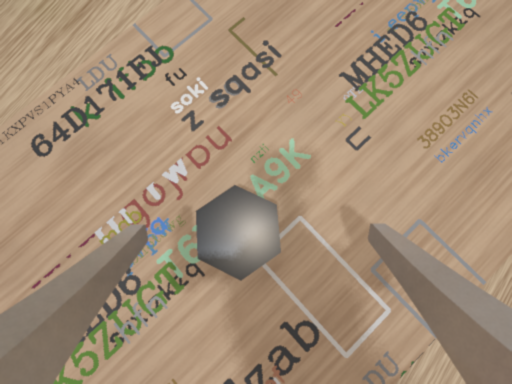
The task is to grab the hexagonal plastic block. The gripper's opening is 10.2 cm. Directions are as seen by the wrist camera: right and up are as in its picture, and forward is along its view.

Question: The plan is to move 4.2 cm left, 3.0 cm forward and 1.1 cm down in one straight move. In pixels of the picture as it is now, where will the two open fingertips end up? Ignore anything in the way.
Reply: [97, 242] and [273, 241]

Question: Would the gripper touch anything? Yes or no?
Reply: No

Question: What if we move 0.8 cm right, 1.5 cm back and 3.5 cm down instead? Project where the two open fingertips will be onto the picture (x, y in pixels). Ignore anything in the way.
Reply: [149, 324] and [404, 324]

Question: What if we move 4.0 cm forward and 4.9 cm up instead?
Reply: [175, 143] and [339, 142]

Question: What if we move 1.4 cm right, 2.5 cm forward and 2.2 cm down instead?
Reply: [190, 263] and [373, 262]

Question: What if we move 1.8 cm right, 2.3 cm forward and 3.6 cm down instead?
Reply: [197, 291] and [383, 290]

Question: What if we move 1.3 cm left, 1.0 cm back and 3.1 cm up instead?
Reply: [105, 163] and [348, 161]

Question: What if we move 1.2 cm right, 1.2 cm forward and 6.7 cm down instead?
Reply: [181, 359] and [382, 359]

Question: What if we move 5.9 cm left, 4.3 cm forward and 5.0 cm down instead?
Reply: [84, 299] and [245, 298]

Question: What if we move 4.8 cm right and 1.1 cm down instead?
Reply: [251, 256] and [474, 255]
